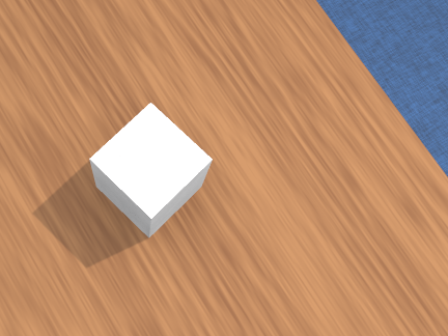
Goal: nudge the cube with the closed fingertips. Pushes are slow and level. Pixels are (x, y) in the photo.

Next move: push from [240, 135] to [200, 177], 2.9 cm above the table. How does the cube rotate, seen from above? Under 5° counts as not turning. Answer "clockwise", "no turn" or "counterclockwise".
clockwise
